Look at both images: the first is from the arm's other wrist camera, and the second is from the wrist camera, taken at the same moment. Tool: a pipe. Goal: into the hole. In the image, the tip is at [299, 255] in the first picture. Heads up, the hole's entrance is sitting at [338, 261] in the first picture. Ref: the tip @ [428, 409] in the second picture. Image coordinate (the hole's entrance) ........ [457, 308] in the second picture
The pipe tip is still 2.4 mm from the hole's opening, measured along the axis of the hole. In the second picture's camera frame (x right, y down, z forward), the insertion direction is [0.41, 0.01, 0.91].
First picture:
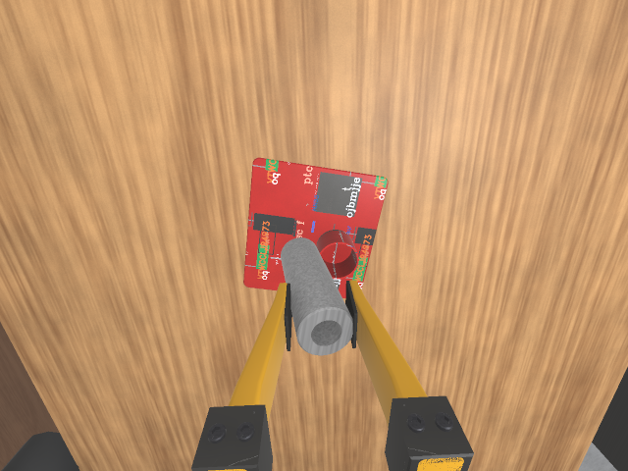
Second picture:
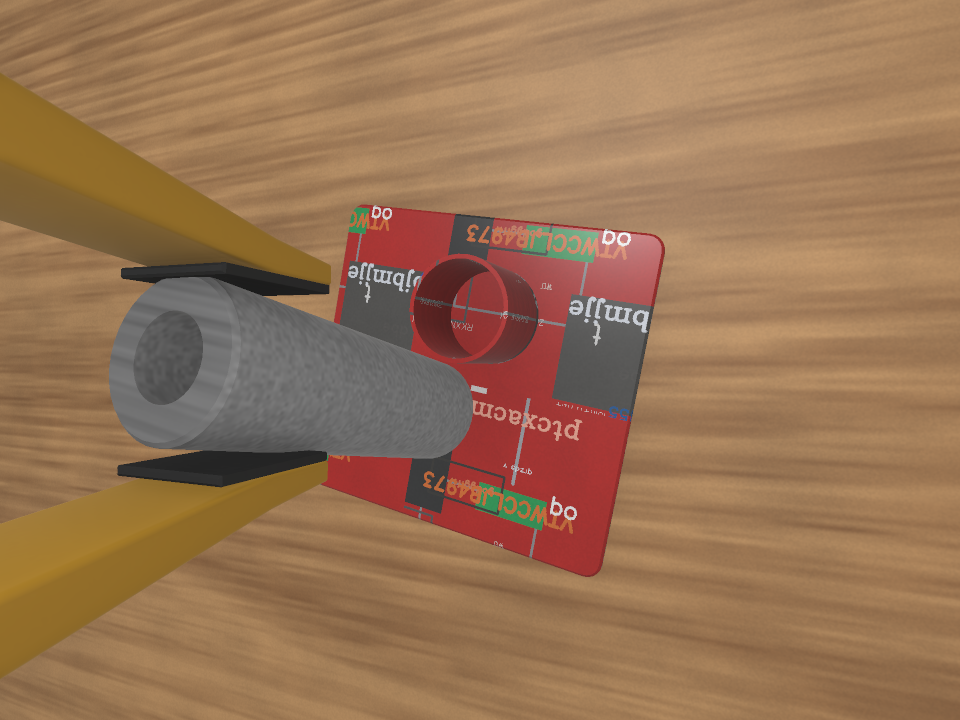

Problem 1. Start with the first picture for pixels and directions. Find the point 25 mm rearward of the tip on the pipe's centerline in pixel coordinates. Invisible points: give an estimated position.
[305, 271]
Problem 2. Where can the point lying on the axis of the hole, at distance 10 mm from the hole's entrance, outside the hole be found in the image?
[339, 267]
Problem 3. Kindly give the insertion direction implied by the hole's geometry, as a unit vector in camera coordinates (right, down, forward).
[-0.03, -0.37, 0.93]
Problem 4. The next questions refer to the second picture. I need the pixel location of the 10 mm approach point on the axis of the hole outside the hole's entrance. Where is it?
[440, 305]
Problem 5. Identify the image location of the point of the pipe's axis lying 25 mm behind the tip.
[381, 399]
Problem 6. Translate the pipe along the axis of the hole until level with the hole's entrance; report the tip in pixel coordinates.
[432, 408]
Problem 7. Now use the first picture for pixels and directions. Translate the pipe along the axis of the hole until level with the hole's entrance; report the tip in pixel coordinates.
[299, 253]
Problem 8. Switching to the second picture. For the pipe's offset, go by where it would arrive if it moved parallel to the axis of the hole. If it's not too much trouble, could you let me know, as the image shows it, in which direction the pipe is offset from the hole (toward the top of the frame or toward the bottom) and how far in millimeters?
Toward the bottom of the frame, 29.0 mm
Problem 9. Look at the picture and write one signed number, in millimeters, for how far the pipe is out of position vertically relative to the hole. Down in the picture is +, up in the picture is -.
+29.0 mm
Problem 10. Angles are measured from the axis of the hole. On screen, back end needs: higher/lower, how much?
Lower, 9°
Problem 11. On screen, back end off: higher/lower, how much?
Higher, 9°
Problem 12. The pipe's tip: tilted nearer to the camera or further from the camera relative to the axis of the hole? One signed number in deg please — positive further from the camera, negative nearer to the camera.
0
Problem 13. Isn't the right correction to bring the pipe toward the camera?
Yes
